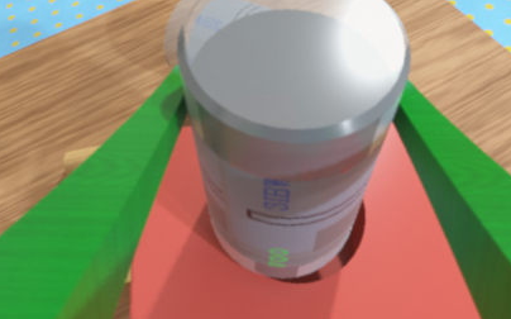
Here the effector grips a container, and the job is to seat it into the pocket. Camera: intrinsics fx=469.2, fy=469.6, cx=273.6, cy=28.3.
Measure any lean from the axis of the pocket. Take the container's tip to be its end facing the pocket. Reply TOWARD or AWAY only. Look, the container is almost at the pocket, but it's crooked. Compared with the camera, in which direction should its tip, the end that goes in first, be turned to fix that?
TOWARD
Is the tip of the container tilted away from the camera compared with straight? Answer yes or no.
yes
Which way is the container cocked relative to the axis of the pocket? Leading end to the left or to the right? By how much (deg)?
right, 3 degrees
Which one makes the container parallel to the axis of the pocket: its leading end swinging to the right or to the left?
left
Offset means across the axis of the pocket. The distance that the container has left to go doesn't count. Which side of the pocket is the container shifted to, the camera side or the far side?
The camera side, 2 mm.
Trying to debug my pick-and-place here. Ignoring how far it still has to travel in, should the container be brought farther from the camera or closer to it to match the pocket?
Farther
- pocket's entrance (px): [294, 205]
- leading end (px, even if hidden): [281, 201]
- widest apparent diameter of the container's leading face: 134 px
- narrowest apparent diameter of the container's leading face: 130 px
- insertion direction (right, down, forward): [-0.08, 0.71, 0.70]
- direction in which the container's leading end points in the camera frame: [-0.02, 0.68, 0.73]
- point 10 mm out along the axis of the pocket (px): [297, 194]
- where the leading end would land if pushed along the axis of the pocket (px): [280, 206]
